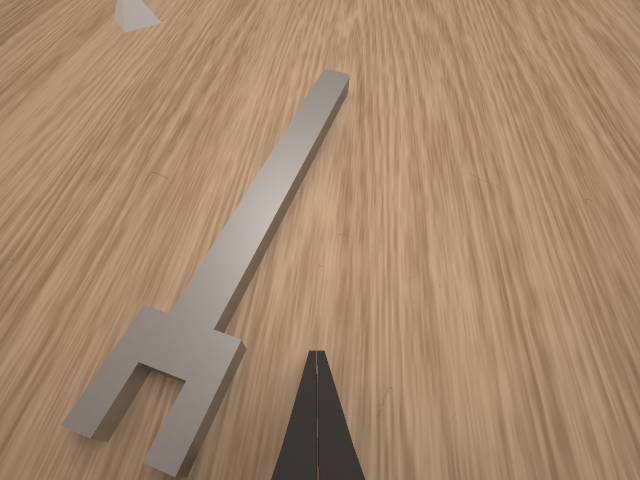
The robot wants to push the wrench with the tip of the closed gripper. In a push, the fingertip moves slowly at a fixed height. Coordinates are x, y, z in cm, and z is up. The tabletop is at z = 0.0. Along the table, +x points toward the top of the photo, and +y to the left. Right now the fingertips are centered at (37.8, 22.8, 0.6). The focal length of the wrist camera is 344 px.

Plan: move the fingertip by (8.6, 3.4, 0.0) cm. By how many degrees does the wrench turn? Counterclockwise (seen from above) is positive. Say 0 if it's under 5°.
0
